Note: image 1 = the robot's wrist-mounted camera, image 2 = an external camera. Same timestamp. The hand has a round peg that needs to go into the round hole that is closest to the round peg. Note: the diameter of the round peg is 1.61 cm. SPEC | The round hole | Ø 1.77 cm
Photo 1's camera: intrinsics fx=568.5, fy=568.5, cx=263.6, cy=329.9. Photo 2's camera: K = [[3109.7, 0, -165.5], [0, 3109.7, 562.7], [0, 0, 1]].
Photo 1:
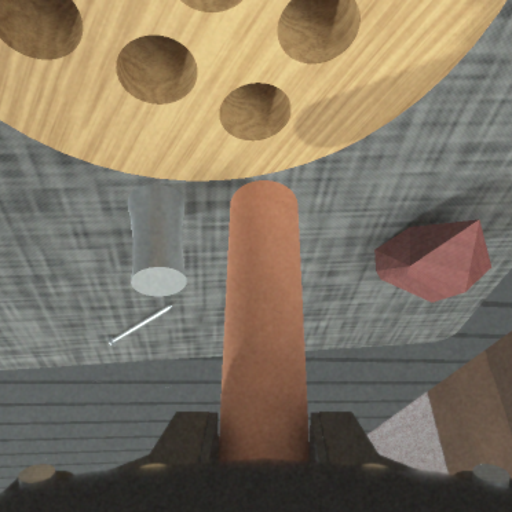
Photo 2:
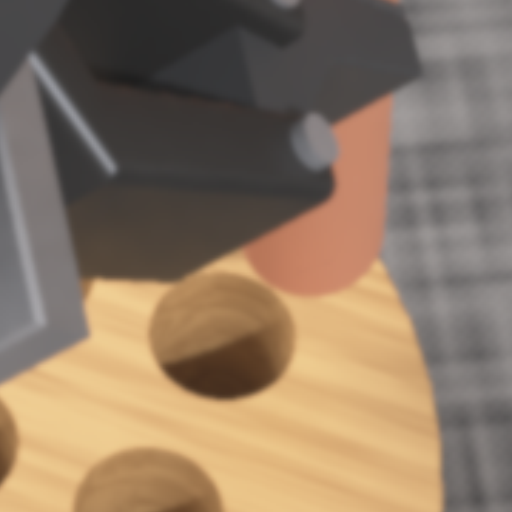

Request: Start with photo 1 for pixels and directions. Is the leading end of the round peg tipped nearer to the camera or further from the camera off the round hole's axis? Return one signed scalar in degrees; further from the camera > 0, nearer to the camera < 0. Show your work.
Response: If it were straight, the round peg would be seen about 51° from end-on
It's seen about 43° from end-on
Its back end leans 51 - 43 = 8° nearer to the camera, so its leading end points further from the camera
So: 8

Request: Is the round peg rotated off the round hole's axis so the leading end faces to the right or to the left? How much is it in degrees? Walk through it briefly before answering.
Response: Leading end at [264, 206]
50 mm back along its center line: [264, 391]
If it were straight, that would be at [292, 404]
The difference has a component of 25.0 px to the left
At about 5.15 px/mm, that's 25.0 / 5.15 = 4.9 mm
Its back end leans asin(4.9 / 50) = 6° that way, so its leading end points to the right
So: 6° right

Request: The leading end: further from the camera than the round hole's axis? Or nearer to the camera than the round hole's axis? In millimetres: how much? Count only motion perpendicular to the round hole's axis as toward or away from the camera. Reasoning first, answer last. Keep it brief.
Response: Photo 1: leading end at [264, 206], round hole at [255, 113]
Photo 2: leading end at [311, 231], round hole at [222, 335]
Let g be the gap along the axis, d the offset away from photo 1's camera, and s the offset to the right in photo 1
s ≈ -1.1 mm
In photo 1 it looks 20.9 mm out along the axis: 0.68 g + 0.74 d = 20.9
In photo 2 it looks 7.9 mm across the axis (right is positive): 0.89 d - 0.45 s = 7.9
Solving: g = 21.7 mm, d = 8.3 mm
So: 8.3 mm further
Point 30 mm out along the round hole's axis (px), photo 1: [269, 211]
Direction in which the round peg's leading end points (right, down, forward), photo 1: [0.00, -0.82, 0.57]
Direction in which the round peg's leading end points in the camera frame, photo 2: [0.14, 0.30, 0.94]
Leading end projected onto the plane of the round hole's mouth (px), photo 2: [291, 326]
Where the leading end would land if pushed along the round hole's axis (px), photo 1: [254, 139]

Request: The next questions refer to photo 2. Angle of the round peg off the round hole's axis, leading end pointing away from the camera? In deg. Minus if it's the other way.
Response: 9

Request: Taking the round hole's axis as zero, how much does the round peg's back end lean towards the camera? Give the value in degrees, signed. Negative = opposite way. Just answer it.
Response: 9
